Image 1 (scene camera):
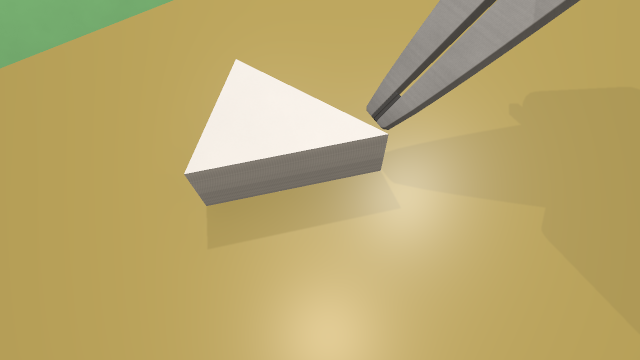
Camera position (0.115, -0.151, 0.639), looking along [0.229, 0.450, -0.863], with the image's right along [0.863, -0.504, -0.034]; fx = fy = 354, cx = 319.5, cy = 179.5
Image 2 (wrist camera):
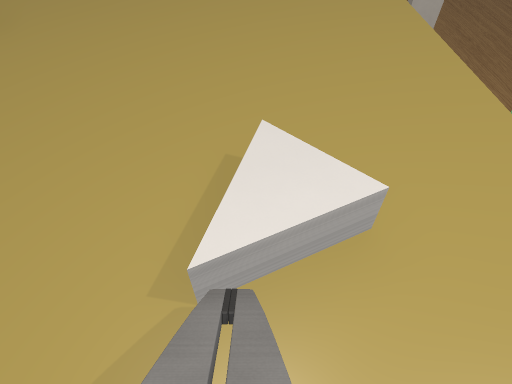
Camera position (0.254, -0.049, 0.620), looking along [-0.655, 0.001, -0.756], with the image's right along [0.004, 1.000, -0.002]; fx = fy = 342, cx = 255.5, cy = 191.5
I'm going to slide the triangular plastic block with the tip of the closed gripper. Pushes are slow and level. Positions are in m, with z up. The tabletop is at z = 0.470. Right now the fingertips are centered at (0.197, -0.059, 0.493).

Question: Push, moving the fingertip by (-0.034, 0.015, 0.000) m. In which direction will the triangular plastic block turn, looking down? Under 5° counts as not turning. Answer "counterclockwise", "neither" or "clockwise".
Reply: clockwise
